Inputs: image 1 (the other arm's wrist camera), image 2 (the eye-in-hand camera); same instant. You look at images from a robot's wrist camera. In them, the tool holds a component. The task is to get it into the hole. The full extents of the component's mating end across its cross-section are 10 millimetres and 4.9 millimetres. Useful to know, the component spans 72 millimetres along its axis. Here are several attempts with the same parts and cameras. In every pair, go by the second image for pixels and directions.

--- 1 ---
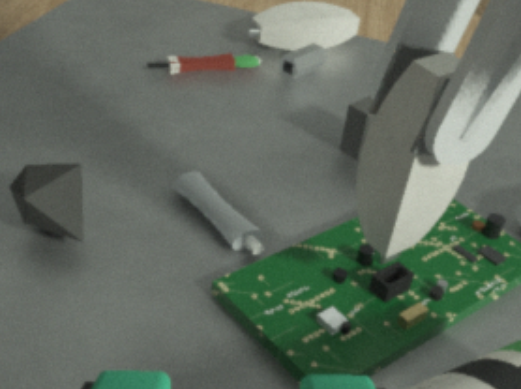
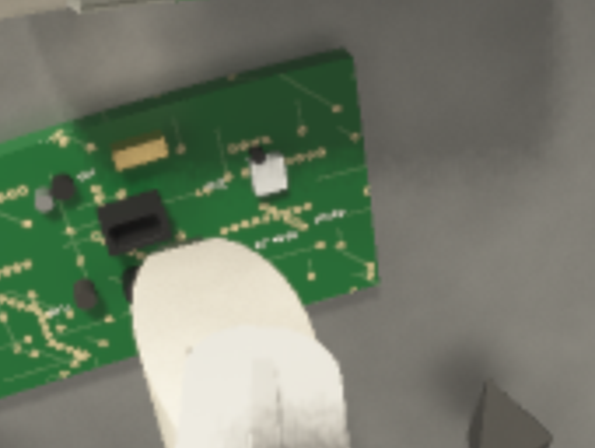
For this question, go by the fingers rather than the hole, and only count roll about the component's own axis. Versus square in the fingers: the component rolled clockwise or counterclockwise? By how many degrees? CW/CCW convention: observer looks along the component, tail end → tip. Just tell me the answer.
11 degrees counterclockwise
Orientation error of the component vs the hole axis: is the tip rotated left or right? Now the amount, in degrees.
1 degree left
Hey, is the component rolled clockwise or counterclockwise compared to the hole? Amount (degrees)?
3 degrees clockwise
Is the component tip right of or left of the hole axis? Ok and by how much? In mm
7.5 mm right
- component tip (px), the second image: [181, 250]
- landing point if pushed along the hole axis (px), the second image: [171, 221]

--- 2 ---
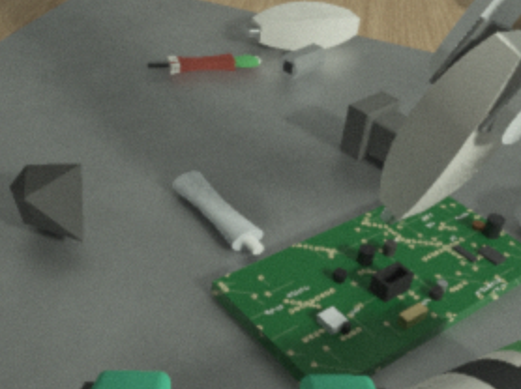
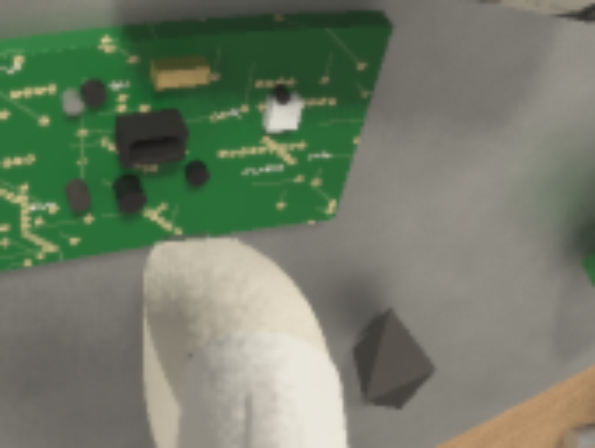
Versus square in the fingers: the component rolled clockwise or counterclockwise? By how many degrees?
0 degrees
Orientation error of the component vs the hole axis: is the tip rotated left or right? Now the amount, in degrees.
1 degree right
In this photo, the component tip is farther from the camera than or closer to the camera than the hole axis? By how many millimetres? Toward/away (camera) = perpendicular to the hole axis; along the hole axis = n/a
6.3 mm farther
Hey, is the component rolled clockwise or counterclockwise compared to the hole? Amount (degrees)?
0 degrees
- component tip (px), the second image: [185, 244]
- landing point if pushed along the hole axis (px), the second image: [156, 171]

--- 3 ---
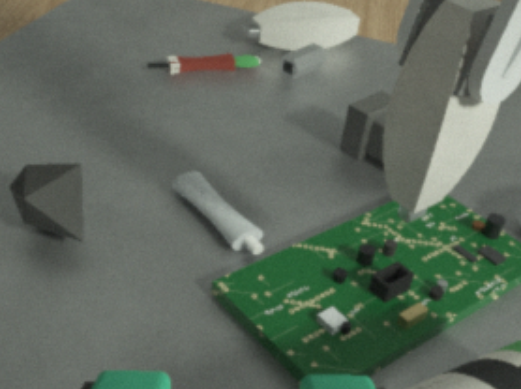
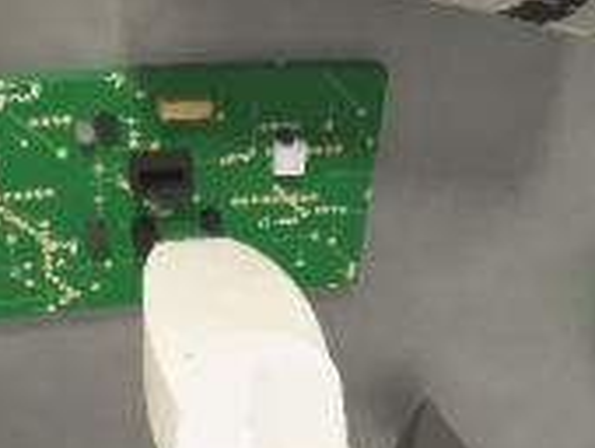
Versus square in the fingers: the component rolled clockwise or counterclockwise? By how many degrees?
0 degrees
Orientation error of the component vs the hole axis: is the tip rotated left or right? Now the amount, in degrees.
0 degrees
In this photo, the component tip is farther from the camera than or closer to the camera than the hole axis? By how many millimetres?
0.0 mm
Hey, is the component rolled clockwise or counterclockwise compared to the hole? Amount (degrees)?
0 degrees
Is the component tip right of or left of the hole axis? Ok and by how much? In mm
0.0 mm
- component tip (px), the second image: [185, 244]
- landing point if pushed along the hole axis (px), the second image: [163, 181]

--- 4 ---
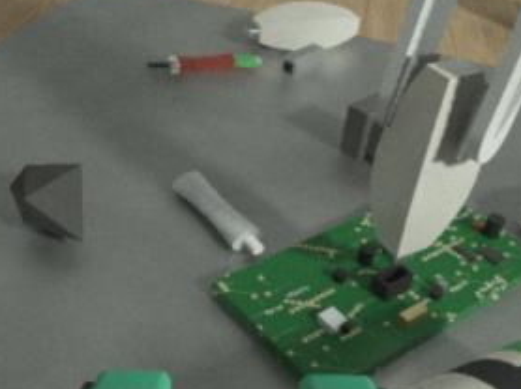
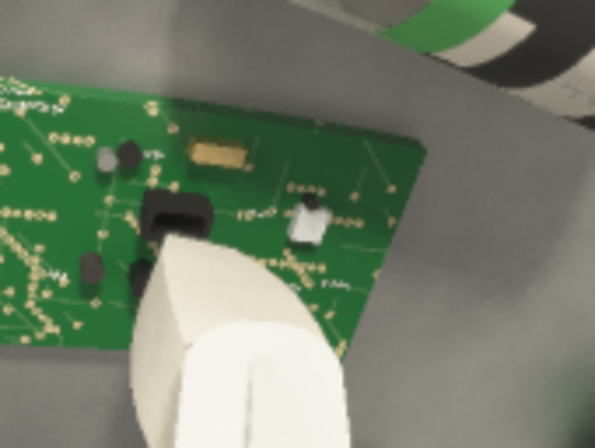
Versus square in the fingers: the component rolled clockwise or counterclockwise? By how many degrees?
19 degrees clockwise
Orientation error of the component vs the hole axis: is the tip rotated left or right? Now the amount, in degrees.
0 degrees
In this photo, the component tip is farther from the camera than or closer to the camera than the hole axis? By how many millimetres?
0.0 mm
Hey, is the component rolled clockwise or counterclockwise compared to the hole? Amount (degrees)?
7 degrees clockwise
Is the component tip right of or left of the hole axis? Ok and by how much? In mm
0.0 mm
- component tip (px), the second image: [185, 245]
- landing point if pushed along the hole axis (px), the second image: [178, 226]

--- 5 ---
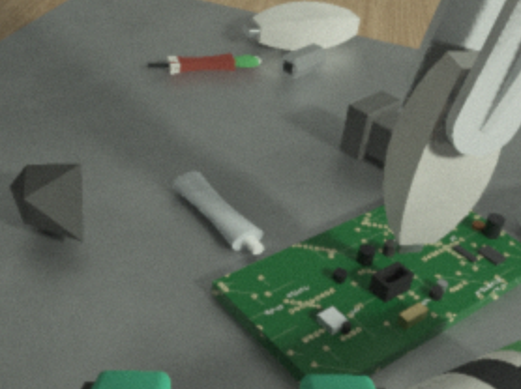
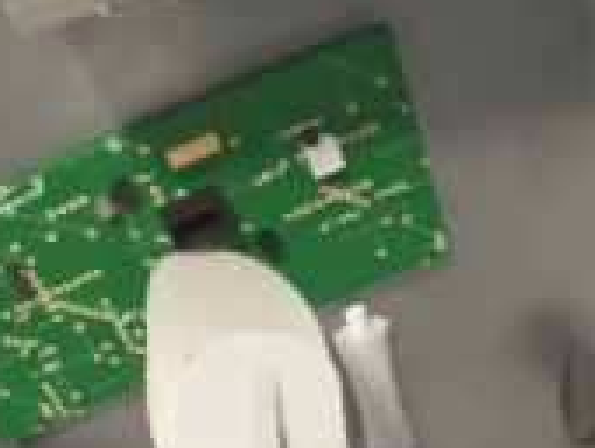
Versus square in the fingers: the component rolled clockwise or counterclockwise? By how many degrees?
2 degrees clockwise
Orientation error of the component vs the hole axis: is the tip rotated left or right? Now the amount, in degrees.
0 degrees
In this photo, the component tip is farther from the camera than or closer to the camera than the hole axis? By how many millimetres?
0.3 mm farther
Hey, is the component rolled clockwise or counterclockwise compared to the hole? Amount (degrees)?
24 degrees clockwise
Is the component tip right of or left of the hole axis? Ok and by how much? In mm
3.5 mm left
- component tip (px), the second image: [193, 260]
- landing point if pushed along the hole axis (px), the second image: [184, 234]

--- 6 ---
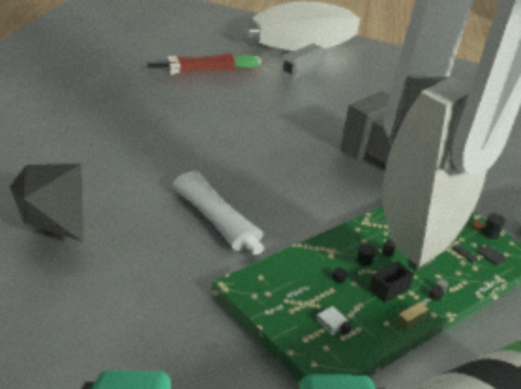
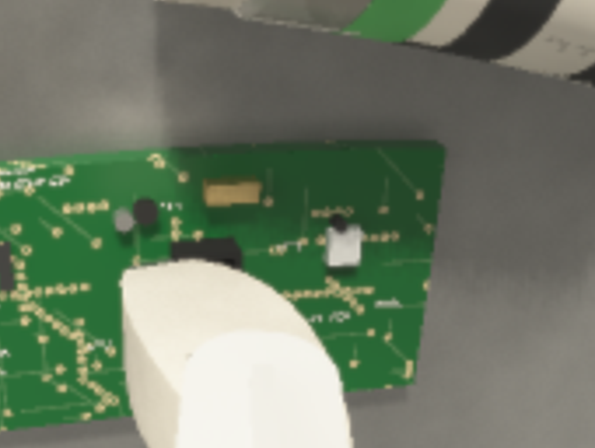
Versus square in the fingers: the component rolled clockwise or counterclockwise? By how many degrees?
1 degree clockwise
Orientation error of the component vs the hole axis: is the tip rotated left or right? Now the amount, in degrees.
8 degrees left
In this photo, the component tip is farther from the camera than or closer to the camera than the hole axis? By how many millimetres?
5.4 mm closer
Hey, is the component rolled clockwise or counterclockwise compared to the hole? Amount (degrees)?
0 degrees
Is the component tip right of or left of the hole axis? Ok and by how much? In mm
11.0 mm left
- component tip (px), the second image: [149, 273]
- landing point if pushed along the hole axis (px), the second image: [148, 271]
